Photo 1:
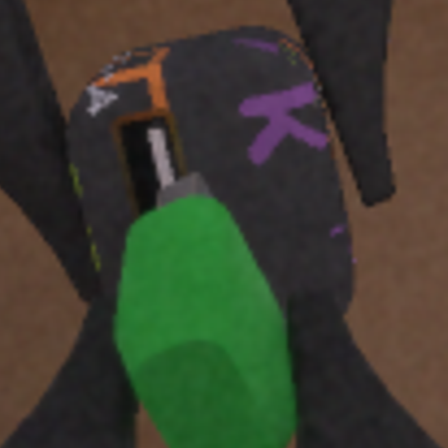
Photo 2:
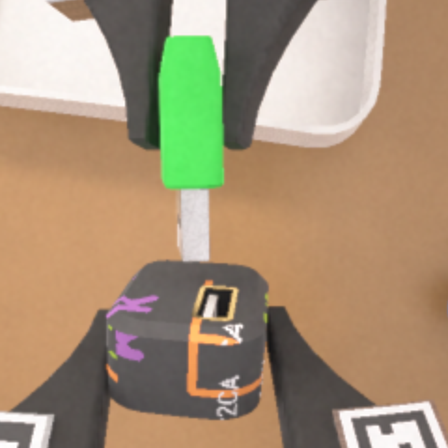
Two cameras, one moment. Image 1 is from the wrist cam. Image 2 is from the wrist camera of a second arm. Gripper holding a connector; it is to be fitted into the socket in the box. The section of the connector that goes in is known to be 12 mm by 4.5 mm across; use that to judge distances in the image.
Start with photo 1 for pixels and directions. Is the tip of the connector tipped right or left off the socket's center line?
left
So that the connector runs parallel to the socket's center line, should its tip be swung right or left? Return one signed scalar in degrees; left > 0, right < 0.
-6
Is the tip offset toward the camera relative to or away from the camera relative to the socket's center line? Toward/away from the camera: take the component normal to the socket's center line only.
away
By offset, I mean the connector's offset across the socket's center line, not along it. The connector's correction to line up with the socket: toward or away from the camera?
Toward
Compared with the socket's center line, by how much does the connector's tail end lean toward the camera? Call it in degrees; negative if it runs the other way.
-3
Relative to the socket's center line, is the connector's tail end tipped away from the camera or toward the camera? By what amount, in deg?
away, 3°
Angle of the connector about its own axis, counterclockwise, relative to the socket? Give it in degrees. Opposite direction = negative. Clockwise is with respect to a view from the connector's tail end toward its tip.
13
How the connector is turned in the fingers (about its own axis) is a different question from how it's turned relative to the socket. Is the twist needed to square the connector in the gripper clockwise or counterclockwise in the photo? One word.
clockwise
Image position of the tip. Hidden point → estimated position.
[205, 231]
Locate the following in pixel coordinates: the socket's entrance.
[155, 178]
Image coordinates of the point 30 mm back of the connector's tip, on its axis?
[207, 378]
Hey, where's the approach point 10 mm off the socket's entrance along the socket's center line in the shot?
[143, 206]
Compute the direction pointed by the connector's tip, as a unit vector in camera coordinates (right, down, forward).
[-0.01, -0.19, 0.98]
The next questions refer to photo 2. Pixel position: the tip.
[192, 253]
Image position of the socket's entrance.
[215, 302]
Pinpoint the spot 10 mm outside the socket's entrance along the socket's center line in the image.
[218, 245]
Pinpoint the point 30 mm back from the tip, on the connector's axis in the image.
[188, 76]
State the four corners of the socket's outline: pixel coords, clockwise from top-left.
[205, 287], [233, 289], [227, 319], [195, 316]
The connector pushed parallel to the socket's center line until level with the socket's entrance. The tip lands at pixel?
[191, 290]
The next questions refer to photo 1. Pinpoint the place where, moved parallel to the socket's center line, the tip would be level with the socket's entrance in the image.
[210, 211]
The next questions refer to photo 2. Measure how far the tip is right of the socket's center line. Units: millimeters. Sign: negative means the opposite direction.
-4.1
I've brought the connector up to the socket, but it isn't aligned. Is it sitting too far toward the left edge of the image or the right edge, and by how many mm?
The left edge, 4.1 mm
